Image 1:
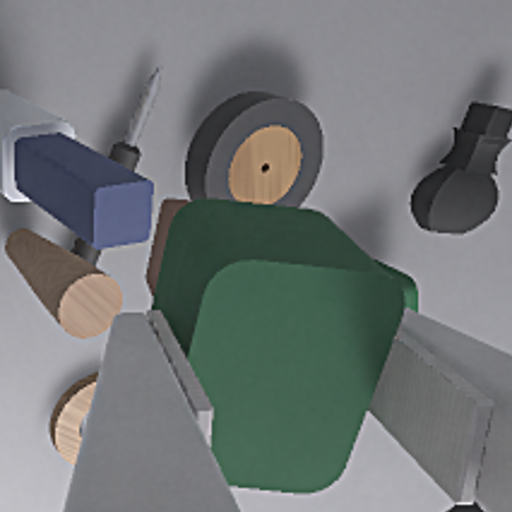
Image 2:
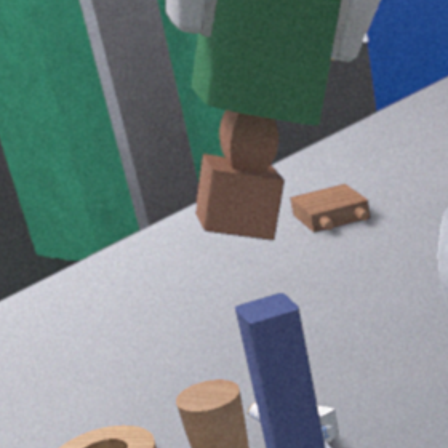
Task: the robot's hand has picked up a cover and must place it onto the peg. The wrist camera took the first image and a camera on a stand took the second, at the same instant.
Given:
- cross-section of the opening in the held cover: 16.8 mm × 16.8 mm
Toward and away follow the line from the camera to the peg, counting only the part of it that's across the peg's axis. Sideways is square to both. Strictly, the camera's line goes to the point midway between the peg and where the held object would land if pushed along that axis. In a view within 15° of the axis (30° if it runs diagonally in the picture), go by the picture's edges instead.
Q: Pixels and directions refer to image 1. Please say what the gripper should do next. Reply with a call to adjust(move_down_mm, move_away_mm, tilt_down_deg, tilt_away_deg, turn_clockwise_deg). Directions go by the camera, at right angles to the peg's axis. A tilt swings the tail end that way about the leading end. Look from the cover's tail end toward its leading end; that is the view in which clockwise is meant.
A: adjust(3.3, -3.5, -11, 18, -8)
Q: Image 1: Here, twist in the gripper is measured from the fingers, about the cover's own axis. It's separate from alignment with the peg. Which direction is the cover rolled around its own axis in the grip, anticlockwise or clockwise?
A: clockwise
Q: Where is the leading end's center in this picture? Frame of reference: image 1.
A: (197, 245)
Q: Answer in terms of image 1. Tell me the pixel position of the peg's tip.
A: (123, 215)
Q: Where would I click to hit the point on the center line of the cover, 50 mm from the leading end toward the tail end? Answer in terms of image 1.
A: (251, 339)
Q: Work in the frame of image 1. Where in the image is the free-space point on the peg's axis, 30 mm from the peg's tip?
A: (185, 255)
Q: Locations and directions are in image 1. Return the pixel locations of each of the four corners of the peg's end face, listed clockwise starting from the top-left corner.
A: (95, 188), (154, 179), (149, 240), (92, 250)
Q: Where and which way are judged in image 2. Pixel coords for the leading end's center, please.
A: (234, 227)
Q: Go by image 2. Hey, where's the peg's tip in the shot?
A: (266, 307)
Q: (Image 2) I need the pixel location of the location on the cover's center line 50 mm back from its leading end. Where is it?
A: (262, 47)
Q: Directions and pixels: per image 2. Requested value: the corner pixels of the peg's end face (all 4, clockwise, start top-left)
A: (233, 306), (282, 291), (300, 308), (249, 323)
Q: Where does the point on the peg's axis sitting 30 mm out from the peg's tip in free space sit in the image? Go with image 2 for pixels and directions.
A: (247, 212)
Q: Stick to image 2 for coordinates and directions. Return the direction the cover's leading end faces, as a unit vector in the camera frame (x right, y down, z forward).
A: [-0.21, 0.90, 0.39]
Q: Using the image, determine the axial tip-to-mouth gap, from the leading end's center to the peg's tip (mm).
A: 27 mm
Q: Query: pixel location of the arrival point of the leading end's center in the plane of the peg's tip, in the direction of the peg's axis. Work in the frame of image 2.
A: (252, 312)
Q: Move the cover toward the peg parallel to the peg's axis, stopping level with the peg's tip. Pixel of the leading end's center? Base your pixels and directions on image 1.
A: (140, 210)
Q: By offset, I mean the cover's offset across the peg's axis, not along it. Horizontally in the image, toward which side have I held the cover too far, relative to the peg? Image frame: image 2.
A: The left.
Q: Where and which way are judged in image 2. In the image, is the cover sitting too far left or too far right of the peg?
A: Left
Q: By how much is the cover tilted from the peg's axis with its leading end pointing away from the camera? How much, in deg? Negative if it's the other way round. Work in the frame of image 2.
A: -4
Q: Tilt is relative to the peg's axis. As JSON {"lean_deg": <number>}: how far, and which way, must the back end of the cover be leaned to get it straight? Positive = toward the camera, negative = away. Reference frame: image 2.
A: {"lean_deg": 4}
